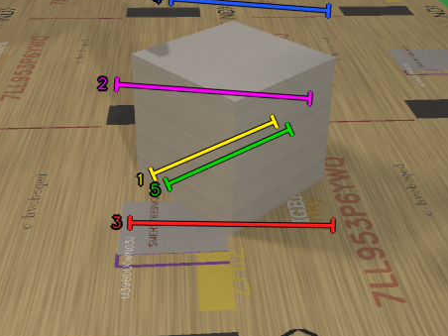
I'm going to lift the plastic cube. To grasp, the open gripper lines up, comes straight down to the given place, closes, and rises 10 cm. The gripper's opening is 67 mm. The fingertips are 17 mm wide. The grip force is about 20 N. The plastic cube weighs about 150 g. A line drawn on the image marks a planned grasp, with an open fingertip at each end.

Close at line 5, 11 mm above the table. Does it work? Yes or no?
Yes
